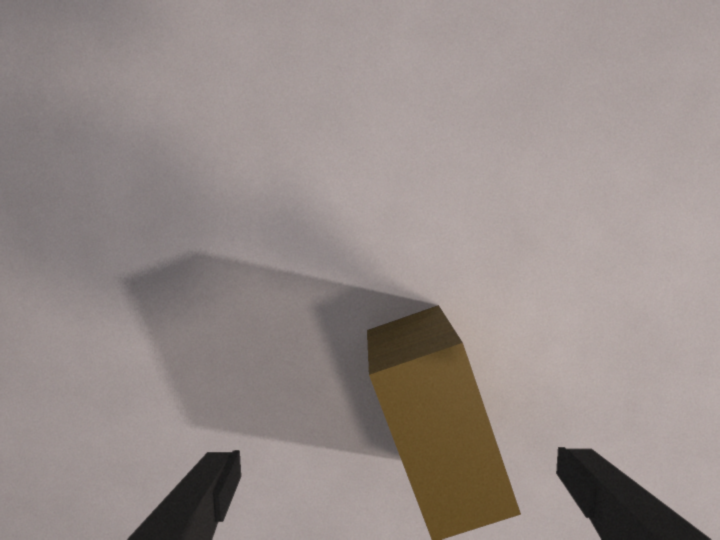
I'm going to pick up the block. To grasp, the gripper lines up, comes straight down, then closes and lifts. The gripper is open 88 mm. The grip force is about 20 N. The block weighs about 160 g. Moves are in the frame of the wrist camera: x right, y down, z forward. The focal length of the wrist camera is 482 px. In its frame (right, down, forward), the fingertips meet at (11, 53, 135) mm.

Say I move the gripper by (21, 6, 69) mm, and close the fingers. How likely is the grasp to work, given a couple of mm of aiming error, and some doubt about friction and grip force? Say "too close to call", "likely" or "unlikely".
likely

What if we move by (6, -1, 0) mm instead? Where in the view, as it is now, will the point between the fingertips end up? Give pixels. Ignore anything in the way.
(418, 456)

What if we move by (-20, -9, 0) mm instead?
(327, 429)

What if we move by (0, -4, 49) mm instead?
(388, 399)

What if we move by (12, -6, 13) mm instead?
(434, 424)

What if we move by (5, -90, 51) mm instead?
(401, 175)

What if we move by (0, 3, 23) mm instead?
(392, 442)
